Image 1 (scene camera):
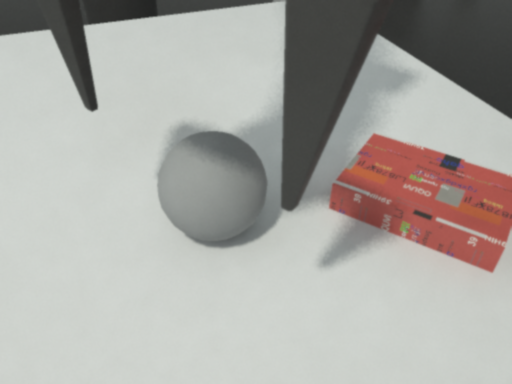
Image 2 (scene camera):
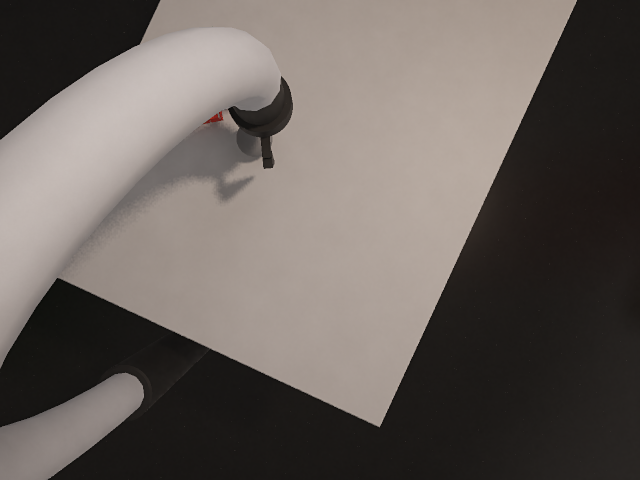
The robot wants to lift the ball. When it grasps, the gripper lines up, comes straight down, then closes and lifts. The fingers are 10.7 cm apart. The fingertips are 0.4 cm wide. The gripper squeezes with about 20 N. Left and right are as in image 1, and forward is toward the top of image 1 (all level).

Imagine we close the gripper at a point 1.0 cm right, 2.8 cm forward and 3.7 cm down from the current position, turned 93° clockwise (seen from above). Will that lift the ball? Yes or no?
Yes
